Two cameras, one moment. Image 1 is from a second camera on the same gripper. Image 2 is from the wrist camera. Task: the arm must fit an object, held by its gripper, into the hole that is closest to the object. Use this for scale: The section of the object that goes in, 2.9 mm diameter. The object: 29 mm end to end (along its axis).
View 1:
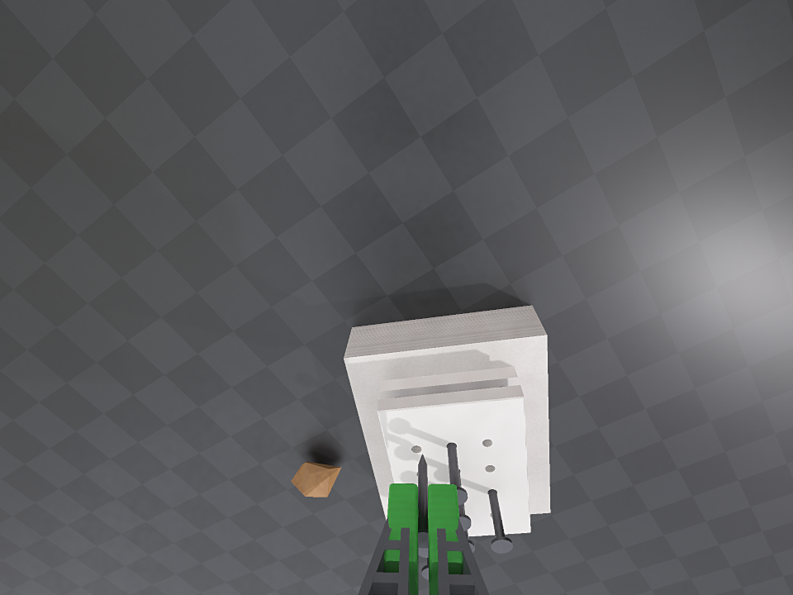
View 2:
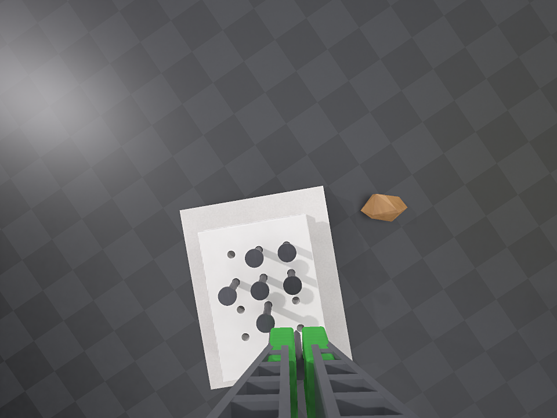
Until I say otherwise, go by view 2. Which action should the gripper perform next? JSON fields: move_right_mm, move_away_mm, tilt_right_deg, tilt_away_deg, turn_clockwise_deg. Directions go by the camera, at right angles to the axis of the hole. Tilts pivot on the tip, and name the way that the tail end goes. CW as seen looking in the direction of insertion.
{"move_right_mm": 1.9, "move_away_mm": 0.2, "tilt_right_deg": 0, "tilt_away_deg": 0, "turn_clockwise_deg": 0}
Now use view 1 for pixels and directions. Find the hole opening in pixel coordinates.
[416, 449]
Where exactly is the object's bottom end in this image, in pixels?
[422, 454]
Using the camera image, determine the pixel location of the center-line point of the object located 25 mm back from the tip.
[423, 526]
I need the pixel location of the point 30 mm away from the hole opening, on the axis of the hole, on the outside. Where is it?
[415, 535]
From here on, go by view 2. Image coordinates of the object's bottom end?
[296, 330]
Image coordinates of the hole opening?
[300, 328]
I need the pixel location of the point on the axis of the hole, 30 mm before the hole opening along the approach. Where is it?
[306, 367]
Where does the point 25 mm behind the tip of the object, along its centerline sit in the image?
[299, 362]
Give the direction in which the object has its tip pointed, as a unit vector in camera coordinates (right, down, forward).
[0.02, -0.02, 1.00]
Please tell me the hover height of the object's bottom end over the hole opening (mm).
2 mm
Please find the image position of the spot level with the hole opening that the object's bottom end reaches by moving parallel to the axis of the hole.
[295, 328]
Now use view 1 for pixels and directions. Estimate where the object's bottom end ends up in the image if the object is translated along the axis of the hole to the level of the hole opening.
[422, 449]
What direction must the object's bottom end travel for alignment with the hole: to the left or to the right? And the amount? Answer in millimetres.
left, 2 mm
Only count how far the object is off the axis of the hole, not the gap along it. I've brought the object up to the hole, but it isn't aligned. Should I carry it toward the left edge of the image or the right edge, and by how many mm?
The left edge, 2 mm
